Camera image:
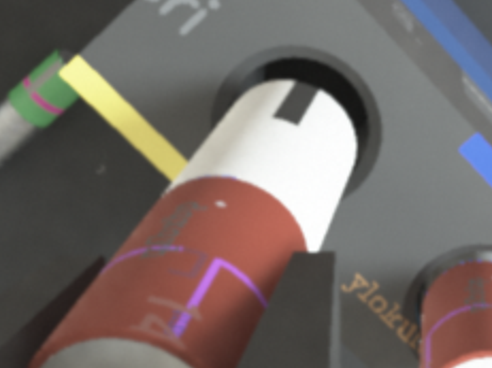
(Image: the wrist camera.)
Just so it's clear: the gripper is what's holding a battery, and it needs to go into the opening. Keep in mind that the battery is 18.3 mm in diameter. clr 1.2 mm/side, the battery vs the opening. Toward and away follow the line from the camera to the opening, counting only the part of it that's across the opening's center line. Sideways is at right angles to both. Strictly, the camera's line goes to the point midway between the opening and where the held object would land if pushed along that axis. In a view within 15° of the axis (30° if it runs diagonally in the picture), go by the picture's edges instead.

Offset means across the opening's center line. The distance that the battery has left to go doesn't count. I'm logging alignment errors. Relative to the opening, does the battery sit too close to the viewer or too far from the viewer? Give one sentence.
It sits too far from the viewer.

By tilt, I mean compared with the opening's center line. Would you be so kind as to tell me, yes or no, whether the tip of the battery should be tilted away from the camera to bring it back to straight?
Yes
